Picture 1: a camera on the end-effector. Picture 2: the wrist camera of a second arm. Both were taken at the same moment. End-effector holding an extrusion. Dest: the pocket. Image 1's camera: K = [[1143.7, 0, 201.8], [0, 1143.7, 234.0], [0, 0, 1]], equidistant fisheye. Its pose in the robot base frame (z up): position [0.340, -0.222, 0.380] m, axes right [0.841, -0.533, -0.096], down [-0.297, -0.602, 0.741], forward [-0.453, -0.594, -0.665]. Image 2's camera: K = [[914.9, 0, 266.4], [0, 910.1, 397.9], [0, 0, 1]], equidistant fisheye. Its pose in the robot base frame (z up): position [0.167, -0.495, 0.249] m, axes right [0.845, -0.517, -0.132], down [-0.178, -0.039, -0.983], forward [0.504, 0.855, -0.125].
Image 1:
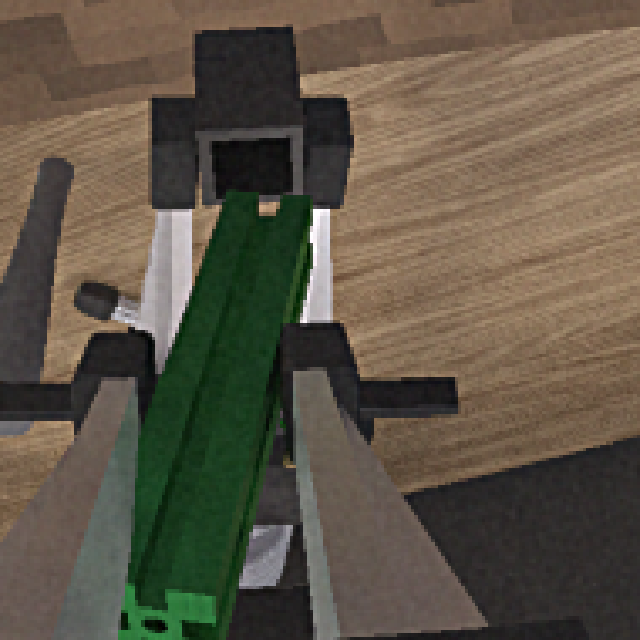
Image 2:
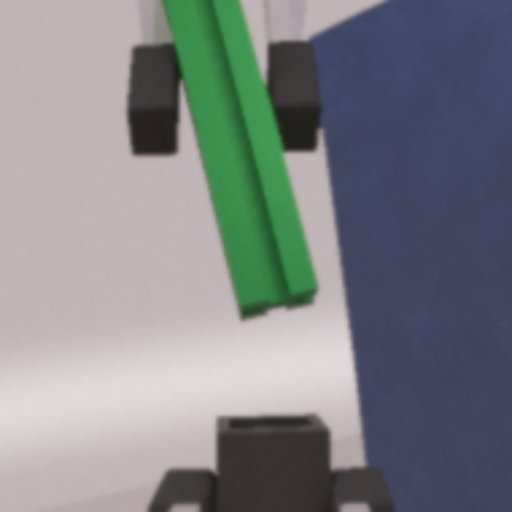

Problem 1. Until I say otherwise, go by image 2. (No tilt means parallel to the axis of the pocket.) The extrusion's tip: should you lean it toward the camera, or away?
away

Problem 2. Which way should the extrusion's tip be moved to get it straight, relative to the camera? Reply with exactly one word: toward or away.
away

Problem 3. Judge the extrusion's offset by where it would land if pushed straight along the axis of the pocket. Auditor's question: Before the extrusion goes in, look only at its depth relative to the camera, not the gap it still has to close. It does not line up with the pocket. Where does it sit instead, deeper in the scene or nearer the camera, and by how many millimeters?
Deeper in the scene, 6.1 mm

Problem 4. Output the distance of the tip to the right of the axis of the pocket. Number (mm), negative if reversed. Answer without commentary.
2.1

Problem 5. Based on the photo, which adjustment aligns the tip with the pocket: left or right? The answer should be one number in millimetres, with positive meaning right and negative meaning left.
-2.1
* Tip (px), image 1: (270, 229)
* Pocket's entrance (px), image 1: (252, 168)
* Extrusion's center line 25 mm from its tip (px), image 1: (245, 317)
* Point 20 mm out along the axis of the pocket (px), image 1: (257, 245)
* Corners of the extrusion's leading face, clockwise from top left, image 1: (227, 190), (313, 196), (312, 267), (230, 260)
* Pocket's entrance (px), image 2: (269, 421)
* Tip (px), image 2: (278, 305)
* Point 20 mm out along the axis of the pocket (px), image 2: (267, 315)
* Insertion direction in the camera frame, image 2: [0.02, 0.99, 0.12]
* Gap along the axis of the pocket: 21.6 mm
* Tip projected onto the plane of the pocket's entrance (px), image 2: (280, 416)
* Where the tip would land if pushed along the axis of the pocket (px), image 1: (264, 145)

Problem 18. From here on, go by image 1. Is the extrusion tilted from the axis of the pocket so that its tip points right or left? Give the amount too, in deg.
12° right

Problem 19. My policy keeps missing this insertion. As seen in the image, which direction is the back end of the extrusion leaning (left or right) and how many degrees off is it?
Left, 12 degrees

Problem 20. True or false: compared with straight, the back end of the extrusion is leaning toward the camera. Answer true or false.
true

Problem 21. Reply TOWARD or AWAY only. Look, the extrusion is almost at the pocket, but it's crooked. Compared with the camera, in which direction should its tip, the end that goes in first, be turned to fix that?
TOWARD
